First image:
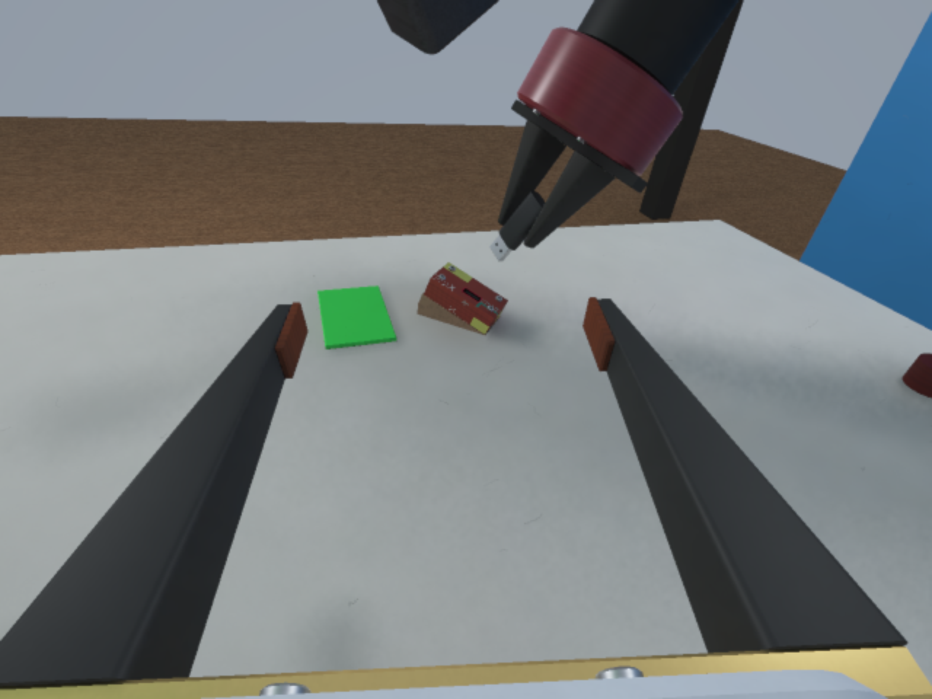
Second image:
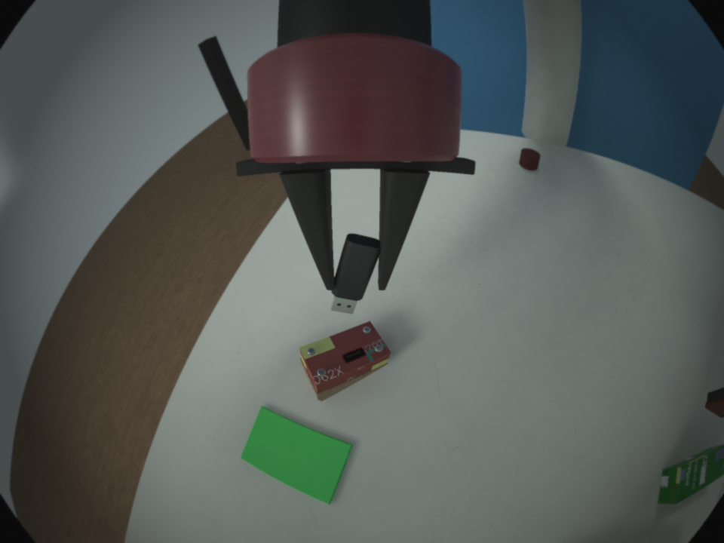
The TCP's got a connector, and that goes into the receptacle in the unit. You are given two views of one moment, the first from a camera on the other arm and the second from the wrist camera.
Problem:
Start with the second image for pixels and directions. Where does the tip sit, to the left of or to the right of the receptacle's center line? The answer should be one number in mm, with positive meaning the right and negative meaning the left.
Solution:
-9.7
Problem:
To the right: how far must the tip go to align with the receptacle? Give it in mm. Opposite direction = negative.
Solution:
9.7
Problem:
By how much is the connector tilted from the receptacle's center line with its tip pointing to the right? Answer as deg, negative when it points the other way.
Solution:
-9
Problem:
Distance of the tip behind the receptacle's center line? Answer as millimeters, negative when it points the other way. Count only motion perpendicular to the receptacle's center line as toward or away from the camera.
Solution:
13.5
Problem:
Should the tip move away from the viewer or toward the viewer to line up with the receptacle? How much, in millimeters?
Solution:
toward, 13.5 mm
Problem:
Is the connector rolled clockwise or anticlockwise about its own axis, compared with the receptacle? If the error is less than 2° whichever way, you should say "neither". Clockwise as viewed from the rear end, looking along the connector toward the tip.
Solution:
clockwise
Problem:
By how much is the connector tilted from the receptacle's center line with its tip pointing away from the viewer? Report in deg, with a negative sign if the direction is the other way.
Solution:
-6
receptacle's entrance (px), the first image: (471, 294)
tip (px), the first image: (496, 254)
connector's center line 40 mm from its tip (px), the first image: (535, 206)
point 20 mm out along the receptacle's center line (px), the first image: (484, 270)
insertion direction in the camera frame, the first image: [-0.37, 0.66, 0.65]
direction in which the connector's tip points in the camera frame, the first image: [-0.53, 0.54, 0.65]
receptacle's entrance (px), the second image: (354, 355)
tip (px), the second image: (341, 309)
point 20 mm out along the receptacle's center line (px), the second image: (357, 337)
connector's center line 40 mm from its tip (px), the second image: (361, 249)
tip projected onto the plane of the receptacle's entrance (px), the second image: (340, 333)
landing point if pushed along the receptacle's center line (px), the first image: (480, 283)
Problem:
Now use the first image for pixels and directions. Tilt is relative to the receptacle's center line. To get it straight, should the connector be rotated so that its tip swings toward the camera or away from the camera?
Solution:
Toward the camera
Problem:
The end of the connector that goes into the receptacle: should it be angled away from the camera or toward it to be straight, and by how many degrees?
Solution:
Toward the camera, 2°
